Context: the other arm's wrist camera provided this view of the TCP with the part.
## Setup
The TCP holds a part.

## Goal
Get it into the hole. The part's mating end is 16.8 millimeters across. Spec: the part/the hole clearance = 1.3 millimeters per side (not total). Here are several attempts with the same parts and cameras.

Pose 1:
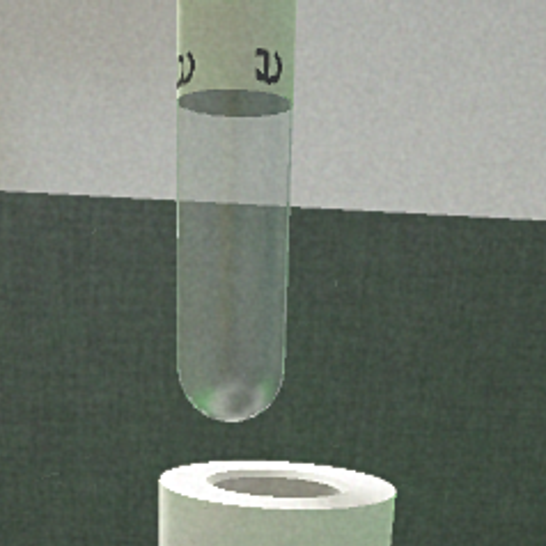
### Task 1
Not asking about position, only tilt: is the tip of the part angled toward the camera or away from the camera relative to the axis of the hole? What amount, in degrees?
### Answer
Toward, 1°
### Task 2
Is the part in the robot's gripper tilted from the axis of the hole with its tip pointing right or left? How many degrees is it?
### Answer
Right, 1°
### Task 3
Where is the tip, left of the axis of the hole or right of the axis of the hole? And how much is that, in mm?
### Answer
Left, 8 mm
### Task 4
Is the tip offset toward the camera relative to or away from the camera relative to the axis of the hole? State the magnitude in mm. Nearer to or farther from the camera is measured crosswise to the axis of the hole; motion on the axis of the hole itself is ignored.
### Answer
Away, 11 mm

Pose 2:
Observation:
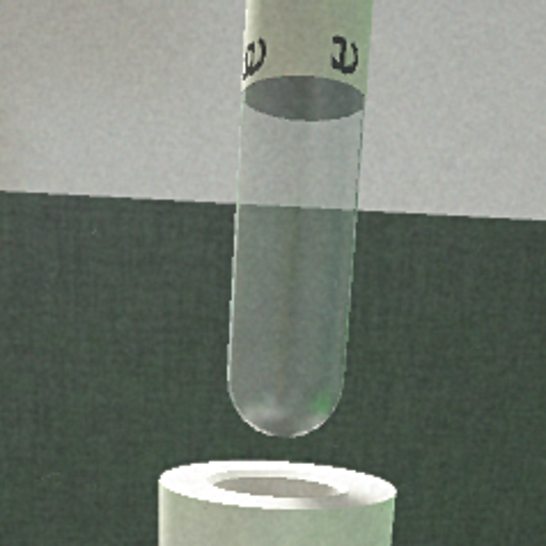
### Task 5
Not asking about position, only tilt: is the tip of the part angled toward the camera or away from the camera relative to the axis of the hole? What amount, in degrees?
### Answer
Toward, 7°
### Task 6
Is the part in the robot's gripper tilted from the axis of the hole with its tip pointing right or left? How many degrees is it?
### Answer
0°
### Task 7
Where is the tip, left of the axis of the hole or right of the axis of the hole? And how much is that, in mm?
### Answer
0 mm
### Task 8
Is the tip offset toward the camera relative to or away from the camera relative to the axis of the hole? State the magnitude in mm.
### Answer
Toward, 2 mm

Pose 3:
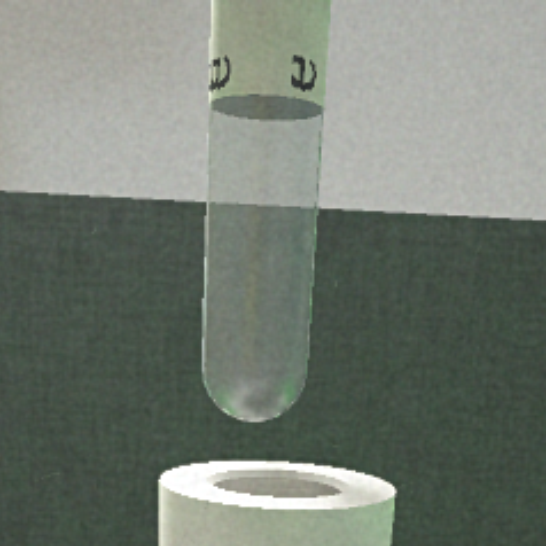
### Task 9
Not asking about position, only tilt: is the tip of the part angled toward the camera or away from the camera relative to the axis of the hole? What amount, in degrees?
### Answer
0°
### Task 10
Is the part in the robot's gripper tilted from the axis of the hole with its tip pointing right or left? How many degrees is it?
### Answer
0°
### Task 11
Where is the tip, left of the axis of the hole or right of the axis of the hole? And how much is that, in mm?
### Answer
Left, 4 mm
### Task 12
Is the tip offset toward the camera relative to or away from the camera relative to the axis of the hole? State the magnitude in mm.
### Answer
Away, 13 mm

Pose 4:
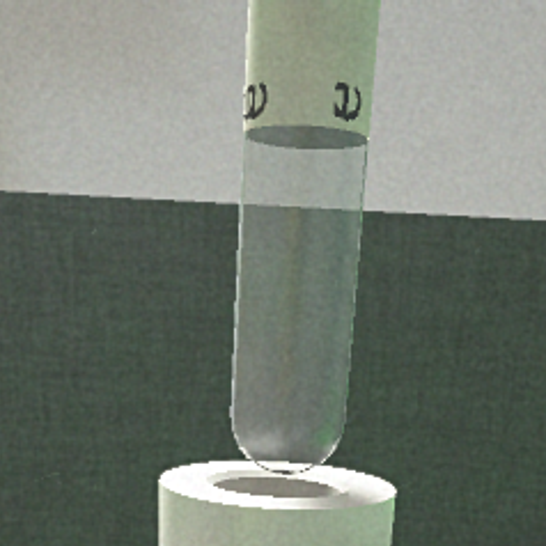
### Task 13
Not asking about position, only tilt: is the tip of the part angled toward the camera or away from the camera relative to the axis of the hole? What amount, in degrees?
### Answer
0°
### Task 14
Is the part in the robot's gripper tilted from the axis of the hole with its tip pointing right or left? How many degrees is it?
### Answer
0°
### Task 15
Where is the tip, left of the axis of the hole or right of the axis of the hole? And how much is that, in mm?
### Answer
Right, 1 mm
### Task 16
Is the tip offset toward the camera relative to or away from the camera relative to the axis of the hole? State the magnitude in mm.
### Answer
0 mm

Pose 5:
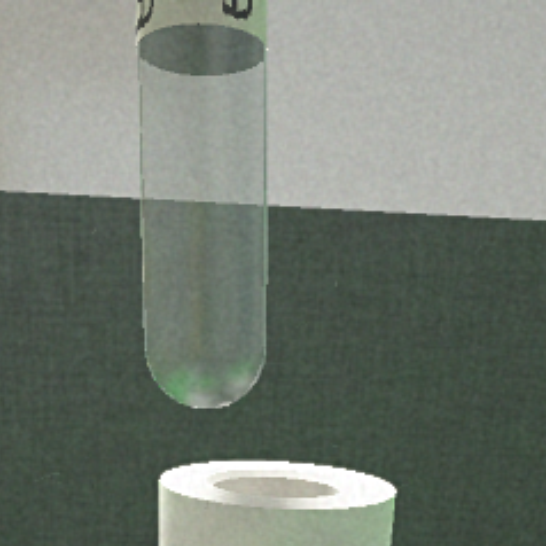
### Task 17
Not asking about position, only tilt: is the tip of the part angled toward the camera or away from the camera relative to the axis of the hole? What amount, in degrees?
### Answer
Toward, 6°
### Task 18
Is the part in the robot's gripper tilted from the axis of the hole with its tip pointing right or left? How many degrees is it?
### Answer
Right, 3°
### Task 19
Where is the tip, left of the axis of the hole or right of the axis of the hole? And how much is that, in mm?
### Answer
Left, 11 mm
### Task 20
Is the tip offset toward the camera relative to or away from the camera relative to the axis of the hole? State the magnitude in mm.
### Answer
Toward, 6 mm

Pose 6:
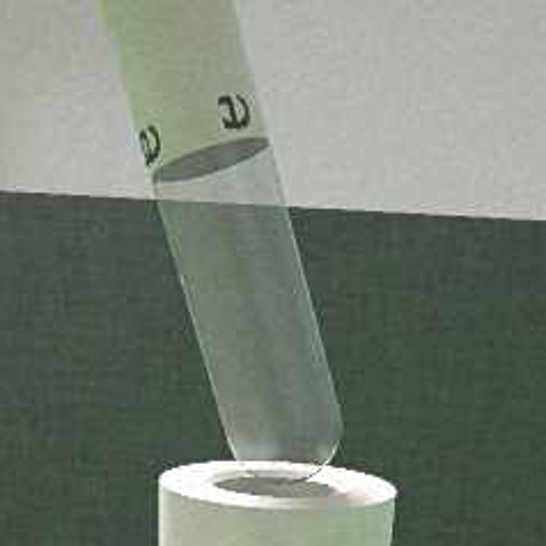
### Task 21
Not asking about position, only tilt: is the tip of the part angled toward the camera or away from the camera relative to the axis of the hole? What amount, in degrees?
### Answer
Toward, 1°
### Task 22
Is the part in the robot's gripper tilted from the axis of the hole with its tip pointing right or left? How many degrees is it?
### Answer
Right, 19°
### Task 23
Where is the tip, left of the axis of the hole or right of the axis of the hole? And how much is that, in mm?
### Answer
Right, 3 mm
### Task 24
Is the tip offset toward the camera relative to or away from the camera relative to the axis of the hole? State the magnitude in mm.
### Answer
Toward, 1 mm

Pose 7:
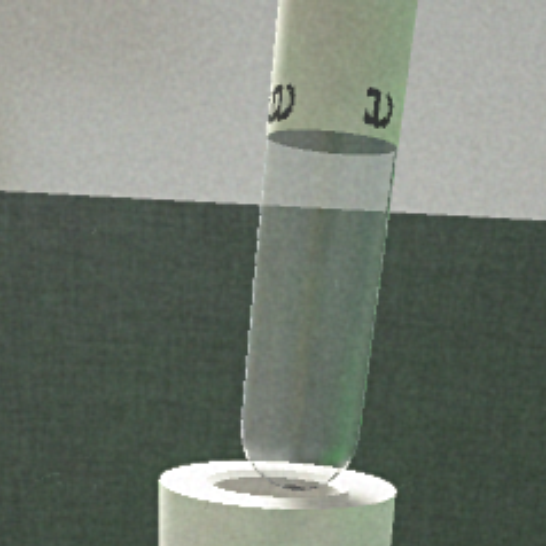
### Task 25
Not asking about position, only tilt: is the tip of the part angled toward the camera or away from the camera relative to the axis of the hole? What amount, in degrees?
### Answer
Away, 1°
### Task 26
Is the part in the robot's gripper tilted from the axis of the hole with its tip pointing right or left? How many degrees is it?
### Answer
Left, 3°
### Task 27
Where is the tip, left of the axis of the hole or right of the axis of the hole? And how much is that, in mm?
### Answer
Right, 2 mm
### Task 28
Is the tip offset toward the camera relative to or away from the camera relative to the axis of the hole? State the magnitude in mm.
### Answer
Toward, 5 mm

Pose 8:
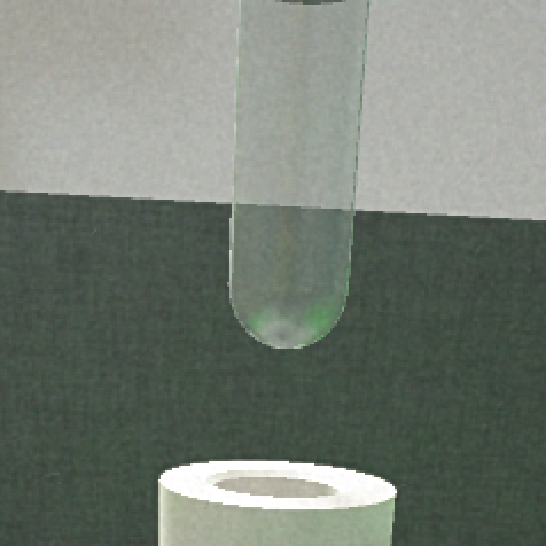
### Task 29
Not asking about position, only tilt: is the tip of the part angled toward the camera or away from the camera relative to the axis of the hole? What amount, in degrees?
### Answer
0°
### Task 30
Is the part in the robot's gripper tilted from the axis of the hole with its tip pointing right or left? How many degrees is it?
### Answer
0°
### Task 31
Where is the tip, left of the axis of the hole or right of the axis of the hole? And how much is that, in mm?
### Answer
0 mm
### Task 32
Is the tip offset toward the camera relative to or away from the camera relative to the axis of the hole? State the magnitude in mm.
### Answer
0 mm
